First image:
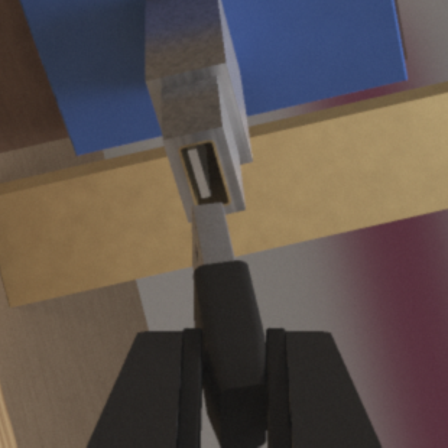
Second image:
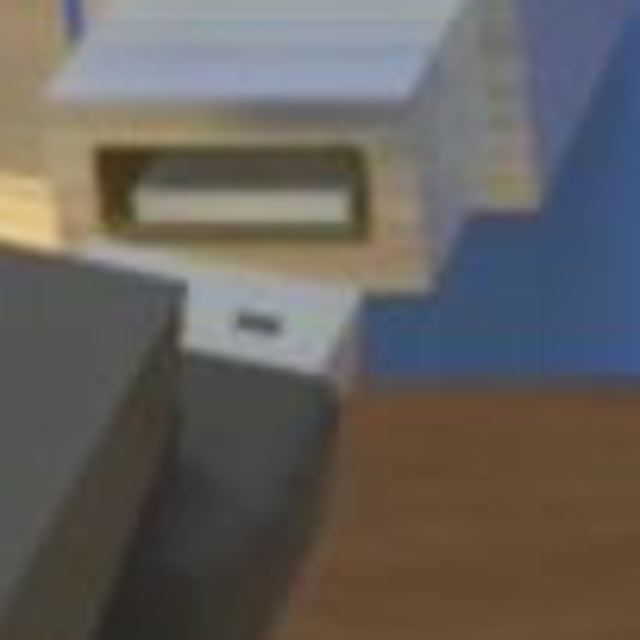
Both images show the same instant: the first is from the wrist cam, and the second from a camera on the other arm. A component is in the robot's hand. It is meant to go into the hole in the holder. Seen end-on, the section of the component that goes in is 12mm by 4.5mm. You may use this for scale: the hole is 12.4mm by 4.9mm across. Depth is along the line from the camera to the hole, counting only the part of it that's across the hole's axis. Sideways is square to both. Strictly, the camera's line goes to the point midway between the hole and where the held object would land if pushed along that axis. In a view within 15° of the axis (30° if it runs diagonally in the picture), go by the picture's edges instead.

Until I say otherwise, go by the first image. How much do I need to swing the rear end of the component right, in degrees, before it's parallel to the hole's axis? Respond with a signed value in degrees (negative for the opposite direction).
-5

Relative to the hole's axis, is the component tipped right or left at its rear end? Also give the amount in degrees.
5° right

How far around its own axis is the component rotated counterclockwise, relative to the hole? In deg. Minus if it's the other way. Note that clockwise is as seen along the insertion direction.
-12

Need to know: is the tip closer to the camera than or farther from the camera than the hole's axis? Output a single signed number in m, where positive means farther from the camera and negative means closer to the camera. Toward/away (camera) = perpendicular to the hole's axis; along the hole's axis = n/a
0.0021

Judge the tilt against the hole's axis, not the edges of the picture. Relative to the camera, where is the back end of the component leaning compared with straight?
Away from the camera

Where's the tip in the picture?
(207, 234)

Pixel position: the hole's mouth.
(205, 176)

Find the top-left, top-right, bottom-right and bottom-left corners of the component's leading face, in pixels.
(191, 204), (222, 201), (222, 262), (192, 266)

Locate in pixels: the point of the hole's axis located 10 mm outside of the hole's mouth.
(209, 222)

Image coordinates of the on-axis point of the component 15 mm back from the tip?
(223, 317)

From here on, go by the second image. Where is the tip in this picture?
(219, 311)

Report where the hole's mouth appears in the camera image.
(233, 195)

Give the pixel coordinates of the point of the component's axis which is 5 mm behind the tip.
(193, 356)

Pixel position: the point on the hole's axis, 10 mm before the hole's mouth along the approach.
(172, 295)

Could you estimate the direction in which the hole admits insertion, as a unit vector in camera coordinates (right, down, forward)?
[0.19, -0.36, 0.91]

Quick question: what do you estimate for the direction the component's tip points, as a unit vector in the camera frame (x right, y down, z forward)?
[0.15, -0.29, 0.95]

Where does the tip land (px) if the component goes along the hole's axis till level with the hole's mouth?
(278, 211)

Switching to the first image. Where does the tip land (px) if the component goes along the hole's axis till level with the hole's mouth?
(203, 186)
